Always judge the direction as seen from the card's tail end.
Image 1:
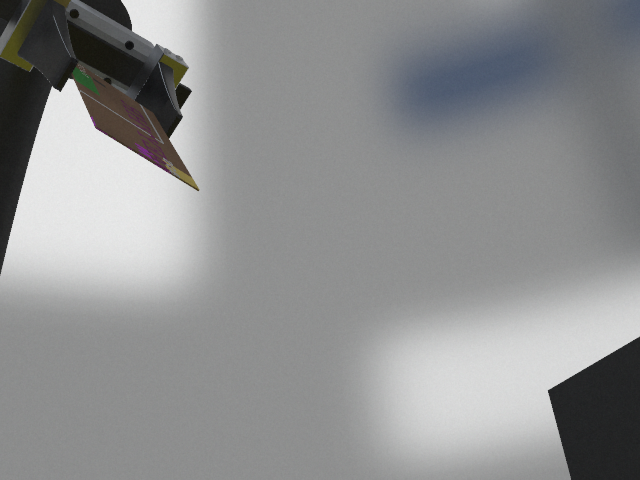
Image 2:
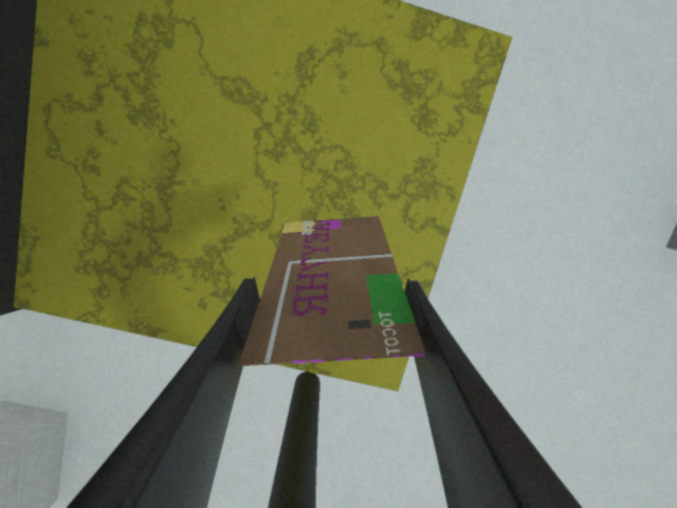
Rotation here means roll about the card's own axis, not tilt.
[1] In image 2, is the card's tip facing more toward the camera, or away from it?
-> away
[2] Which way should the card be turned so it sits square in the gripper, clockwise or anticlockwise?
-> clockwise
